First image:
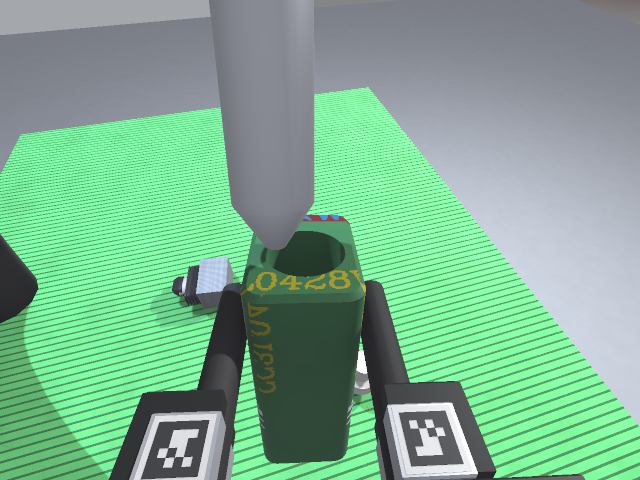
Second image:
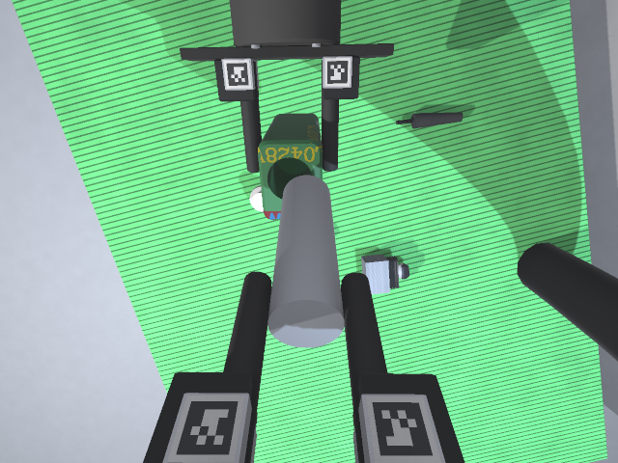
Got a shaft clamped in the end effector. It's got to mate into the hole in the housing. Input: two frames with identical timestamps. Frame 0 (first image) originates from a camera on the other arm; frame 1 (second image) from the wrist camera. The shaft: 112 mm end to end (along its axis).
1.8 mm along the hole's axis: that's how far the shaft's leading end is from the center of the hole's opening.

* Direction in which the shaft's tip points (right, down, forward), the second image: [0.00, -0.60, 0.80]
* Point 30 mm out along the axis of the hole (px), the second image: (287, 197)

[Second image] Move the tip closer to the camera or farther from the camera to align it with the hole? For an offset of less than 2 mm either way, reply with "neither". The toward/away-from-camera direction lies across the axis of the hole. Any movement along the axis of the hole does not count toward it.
neither
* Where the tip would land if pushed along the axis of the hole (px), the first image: (276, 249)
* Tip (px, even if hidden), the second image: (306, 182)
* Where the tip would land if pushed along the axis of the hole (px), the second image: (306, 181)
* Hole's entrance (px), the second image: (290, 179)
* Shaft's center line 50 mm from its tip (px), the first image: (267, 99)
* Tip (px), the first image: (275, 245)
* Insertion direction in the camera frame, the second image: [0.00, -0.48, 0.88]
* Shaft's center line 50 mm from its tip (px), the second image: (306, 228)

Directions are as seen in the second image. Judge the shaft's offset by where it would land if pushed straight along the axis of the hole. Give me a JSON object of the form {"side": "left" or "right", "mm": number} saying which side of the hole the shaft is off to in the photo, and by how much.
{"side": "right", "mm": 11}

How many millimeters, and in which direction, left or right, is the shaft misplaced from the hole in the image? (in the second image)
11 mm, right
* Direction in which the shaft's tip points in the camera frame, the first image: [-0.01, 0.91, 0.42]
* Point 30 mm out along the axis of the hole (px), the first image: (304, 174)

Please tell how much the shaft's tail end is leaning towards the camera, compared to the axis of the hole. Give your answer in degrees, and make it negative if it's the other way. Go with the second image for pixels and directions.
-8
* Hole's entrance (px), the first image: (305, 251)

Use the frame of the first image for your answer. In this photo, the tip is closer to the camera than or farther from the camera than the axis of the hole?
Farther

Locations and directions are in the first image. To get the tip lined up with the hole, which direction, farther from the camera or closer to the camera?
Closer
